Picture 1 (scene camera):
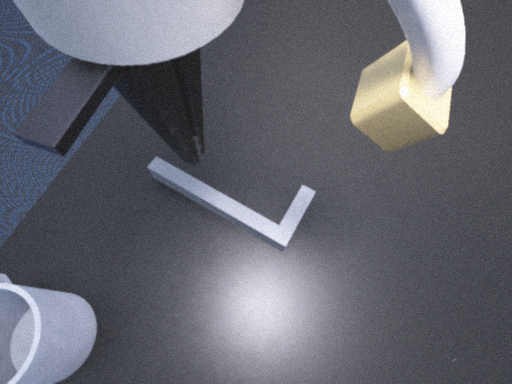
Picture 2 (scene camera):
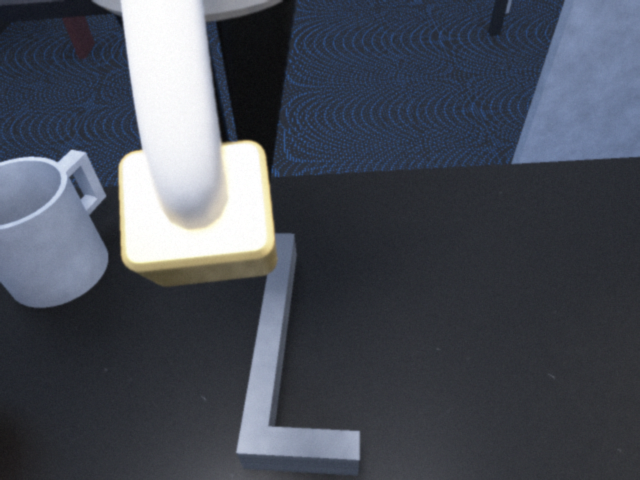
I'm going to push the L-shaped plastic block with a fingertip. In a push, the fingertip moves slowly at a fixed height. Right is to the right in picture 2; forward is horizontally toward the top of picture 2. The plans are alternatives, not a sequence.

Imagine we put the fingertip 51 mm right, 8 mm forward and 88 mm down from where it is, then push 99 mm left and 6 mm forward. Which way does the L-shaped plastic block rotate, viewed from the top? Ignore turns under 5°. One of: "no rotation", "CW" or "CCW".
CCW

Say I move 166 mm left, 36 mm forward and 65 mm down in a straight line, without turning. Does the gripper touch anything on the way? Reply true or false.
true

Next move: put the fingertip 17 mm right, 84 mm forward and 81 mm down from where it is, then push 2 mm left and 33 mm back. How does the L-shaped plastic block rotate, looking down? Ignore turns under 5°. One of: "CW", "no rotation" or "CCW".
no rotation

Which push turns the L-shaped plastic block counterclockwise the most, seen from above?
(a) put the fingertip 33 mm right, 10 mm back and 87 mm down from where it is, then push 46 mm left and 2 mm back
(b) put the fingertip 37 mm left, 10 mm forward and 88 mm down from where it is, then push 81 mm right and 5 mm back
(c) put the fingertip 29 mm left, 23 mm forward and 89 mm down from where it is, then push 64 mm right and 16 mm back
(a)

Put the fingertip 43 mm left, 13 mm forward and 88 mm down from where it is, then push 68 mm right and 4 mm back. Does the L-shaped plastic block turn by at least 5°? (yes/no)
yes

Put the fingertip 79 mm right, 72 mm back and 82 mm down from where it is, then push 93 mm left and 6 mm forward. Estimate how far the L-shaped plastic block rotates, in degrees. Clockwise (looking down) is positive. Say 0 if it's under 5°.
18

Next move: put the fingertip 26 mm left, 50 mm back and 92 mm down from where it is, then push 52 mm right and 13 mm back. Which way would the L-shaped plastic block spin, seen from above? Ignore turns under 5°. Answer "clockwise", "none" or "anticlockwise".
anticlockwise

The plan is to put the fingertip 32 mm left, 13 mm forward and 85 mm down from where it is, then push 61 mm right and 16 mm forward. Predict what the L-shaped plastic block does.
It slides, and turns clockwise by about 20° (seen from above).

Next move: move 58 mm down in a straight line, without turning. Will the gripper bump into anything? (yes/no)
no
